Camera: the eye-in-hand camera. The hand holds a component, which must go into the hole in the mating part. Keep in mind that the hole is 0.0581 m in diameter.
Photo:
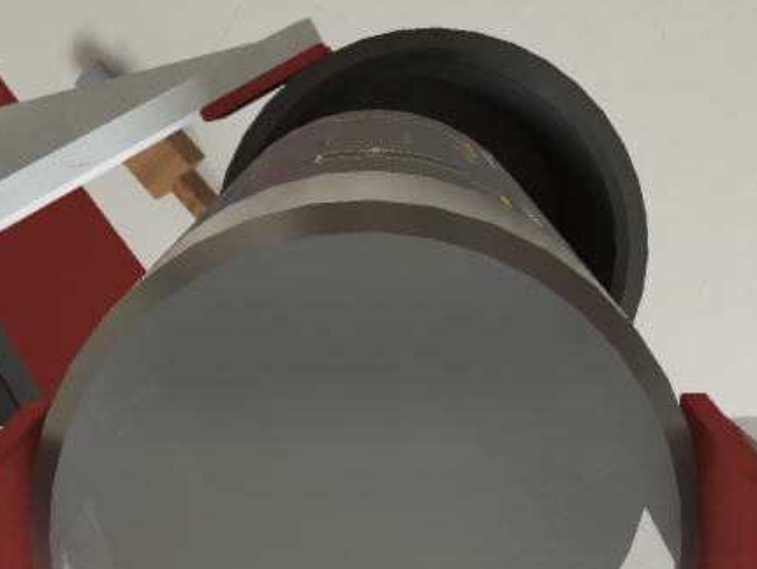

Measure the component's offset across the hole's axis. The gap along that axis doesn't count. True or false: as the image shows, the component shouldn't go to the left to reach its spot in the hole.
True
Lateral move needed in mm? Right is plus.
9 mm
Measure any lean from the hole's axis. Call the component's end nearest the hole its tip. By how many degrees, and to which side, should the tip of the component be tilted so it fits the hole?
3° to the left
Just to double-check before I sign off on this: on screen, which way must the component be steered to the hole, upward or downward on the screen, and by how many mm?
Upward, 4 mm
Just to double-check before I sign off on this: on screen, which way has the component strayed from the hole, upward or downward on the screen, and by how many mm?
Downward, 4 mm
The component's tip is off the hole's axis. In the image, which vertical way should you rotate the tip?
Down
